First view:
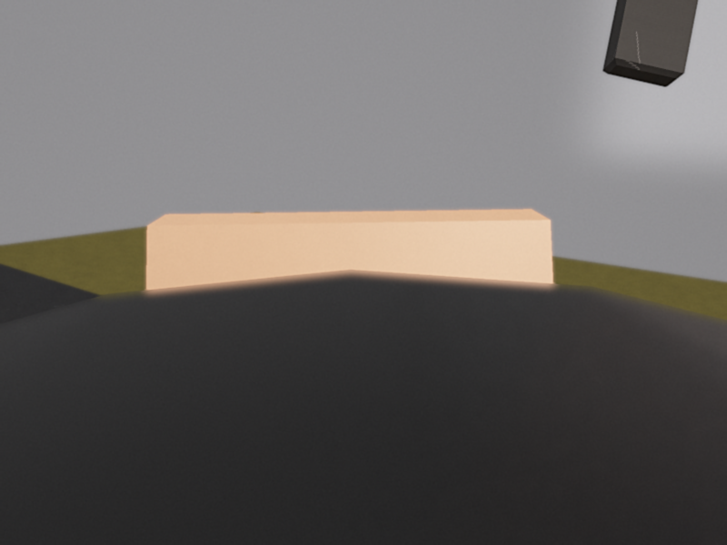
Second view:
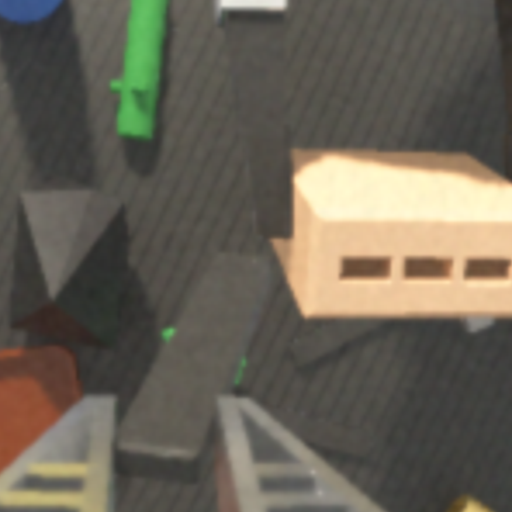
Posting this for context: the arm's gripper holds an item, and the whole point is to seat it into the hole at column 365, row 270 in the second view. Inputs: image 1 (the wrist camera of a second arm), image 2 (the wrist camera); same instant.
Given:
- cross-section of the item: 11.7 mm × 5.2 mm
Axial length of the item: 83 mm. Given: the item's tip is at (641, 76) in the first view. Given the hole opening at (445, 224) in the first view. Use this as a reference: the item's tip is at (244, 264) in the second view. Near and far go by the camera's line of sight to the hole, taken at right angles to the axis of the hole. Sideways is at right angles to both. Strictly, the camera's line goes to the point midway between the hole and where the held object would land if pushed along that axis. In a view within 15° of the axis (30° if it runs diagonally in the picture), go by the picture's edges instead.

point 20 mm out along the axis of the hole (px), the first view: (441, 116)
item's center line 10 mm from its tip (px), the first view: (652, 21)
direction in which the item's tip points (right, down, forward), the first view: [-0.22, 0.97, -0.09]
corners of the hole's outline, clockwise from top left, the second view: (341, 258), (392, 258), (389, 282), (339, 282)
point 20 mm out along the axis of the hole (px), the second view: (385, 300)
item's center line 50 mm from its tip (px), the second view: (201, 361)
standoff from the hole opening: 23 mm
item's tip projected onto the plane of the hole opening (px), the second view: (234, 232)
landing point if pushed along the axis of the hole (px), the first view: (649, 211)
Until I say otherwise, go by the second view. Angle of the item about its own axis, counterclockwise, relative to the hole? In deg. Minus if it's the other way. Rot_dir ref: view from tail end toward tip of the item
0.0
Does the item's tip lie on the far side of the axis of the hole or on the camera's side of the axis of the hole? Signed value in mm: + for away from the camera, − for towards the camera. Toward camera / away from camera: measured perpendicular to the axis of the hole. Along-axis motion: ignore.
-24
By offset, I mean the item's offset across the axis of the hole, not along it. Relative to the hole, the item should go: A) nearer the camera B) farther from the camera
B
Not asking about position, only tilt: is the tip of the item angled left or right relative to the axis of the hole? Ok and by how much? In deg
right, 12.1°
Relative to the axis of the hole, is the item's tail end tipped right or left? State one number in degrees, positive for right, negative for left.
-12.1
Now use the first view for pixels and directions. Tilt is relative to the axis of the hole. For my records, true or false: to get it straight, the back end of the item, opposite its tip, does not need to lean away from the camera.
True
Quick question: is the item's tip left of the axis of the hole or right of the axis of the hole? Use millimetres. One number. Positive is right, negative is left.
34
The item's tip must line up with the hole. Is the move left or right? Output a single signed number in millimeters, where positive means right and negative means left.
-34
